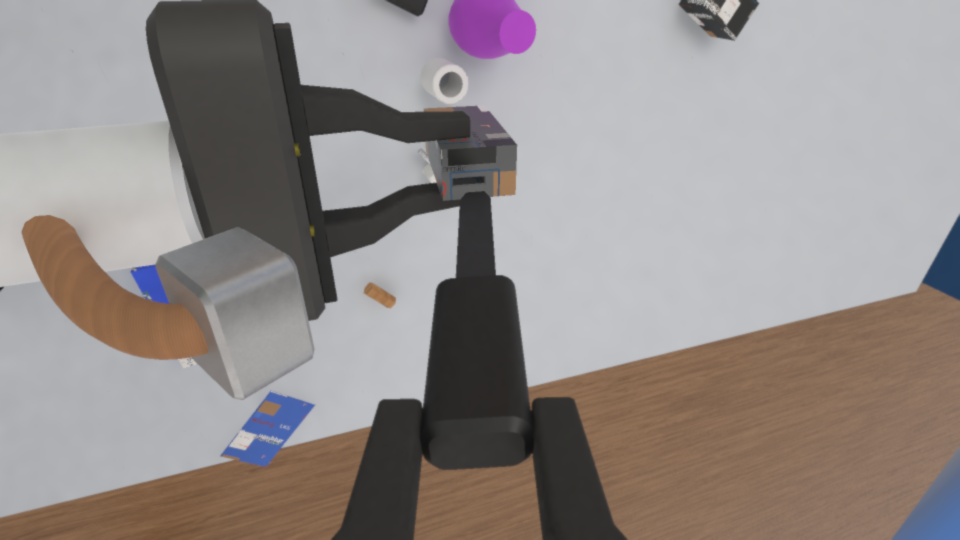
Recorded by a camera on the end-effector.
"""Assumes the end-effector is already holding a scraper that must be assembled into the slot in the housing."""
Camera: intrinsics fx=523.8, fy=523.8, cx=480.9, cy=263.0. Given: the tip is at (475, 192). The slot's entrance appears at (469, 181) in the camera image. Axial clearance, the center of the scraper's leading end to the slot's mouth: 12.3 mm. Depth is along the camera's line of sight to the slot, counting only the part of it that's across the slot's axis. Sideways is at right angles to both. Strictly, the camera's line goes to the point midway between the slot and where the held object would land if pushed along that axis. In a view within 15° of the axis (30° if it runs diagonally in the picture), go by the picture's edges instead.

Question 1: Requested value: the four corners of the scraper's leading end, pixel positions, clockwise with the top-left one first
(466, 192), (484, 191), (484, 192), (466, 194)
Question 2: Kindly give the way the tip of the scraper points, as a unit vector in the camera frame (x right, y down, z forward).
[-0.01, -0.51, 0.86]
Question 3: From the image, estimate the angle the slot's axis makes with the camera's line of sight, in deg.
24
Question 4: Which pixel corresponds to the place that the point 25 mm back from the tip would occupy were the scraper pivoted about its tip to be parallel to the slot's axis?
(488, 219)
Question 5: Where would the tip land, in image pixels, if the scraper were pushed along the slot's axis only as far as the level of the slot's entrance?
(469, 181)
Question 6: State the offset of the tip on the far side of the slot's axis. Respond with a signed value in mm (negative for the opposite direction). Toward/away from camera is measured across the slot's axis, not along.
0.2
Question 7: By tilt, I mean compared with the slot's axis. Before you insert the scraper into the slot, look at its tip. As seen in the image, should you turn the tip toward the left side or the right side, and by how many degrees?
The left side, 10 degrees
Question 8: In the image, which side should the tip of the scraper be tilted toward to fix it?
Left
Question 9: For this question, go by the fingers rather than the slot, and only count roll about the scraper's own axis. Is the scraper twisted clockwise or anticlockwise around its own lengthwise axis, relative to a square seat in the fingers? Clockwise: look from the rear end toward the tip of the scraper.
Anticlockwise
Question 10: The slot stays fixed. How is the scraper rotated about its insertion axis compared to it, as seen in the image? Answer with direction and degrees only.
counterclockwise 4 degrees
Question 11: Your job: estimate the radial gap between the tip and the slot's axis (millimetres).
0.4
